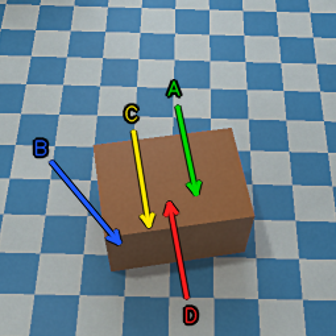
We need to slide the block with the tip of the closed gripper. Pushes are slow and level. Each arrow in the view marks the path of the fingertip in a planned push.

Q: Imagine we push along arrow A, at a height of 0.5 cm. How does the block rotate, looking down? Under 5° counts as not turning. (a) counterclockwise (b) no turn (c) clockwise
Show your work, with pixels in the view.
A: The push goes from [177, 107] to [196, 193].
In the view, it goes mostly down.
The center of mass is at [170, 200]. Projected to the push's height, it's at [170, 213].
The push's line passes right of the center of mass.
Pushing down, right of the center of mass, turns it clockwise.
Answer: c
